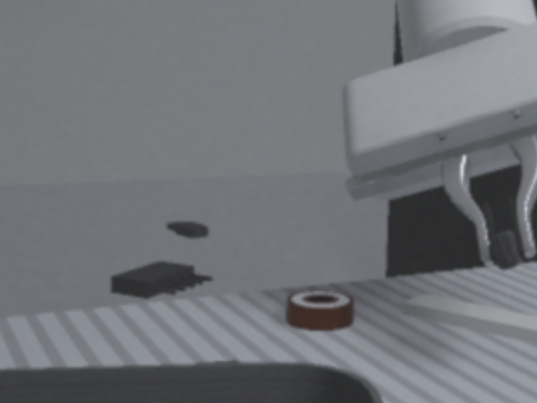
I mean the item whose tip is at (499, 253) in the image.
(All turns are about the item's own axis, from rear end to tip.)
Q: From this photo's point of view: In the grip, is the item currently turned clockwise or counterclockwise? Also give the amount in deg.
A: Counterclockwise, 4 degrees
